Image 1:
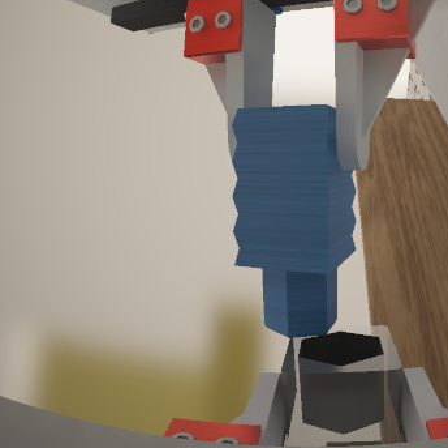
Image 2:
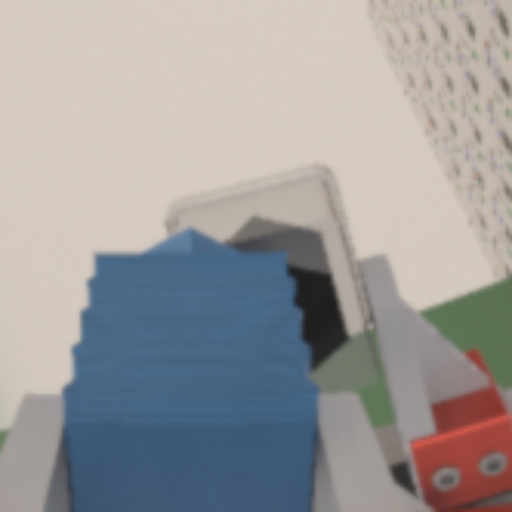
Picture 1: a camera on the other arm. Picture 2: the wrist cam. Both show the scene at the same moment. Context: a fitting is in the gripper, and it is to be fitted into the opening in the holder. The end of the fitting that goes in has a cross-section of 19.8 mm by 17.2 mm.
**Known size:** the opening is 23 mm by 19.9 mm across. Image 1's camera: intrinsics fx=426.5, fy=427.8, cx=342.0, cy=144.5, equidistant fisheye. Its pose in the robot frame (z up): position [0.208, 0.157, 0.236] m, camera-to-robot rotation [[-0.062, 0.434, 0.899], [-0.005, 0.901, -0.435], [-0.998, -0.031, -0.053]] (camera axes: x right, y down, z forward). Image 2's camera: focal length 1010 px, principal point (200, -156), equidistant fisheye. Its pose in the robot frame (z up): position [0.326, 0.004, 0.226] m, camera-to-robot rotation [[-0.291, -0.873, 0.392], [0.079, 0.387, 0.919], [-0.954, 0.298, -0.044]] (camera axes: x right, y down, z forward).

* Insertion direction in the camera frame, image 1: [0.03, 1.00, -0.08]

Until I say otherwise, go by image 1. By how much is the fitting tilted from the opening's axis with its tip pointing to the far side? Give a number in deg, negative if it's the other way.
2.4
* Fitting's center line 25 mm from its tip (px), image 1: (299, 234)

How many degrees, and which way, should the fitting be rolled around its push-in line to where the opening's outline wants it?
15.2° counterclockwise.
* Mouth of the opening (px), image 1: (340, 346)
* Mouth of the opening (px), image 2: (276, 324)
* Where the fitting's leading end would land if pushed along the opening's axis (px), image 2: (191, 280)
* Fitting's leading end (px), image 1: (301, 325)

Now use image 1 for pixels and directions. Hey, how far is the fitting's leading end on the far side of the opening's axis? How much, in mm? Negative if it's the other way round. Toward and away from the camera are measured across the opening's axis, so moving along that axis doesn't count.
11

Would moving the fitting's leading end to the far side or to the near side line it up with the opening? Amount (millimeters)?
11 mm to the near side
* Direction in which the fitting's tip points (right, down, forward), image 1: [0.01, 1.00, -0.04]
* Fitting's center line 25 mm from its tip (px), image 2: (190, 370)
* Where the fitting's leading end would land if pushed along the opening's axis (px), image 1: (302, 333)

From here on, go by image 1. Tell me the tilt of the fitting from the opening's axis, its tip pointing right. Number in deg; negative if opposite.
-1.2
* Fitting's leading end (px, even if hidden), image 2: (190, 286)
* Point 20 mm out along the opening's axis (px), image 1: (338, 269)

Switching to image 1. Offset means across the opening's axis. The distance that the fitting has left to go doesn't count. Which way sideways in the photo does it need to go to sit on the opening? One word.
right

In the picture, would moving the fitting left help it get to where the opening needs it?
No
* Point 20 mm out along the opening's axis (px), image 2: (283, 387)

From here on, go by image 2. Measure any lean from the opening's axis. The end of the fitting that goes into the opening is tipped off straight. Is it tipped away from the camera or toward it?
toward

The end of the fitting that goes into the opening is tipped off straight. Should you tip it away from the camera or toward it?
away

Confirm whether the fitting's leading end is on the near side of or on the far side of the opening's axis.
Near side

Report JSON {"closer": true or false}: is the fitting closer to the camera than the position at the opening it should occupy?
{"closer": true}
